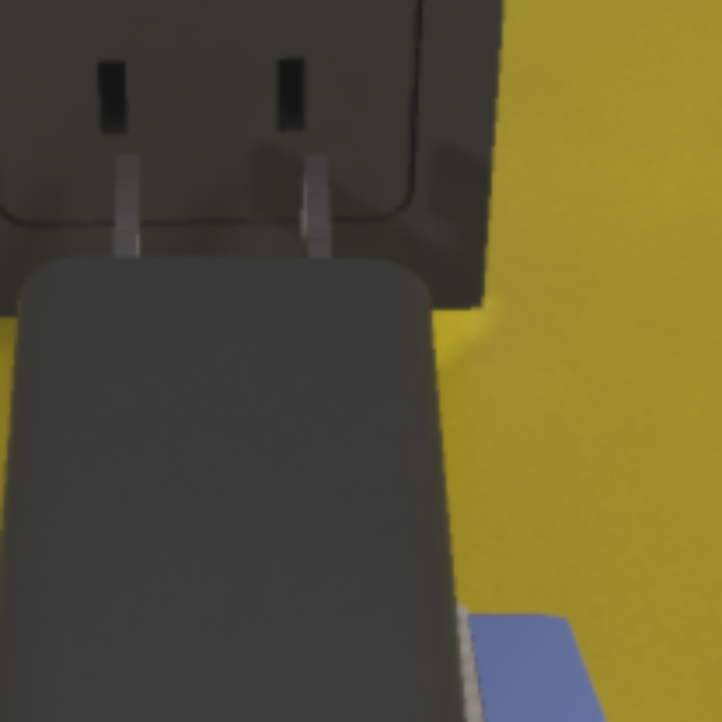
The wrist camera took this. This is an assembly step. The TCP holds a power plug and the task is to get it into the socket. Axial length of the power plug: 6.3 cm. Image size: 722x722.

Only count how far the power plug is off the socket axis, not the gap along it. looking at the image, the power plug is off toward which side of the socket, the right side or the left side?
the right side
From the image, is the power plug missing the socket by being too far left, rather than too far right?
No
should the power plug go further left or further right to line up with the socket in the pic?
further left
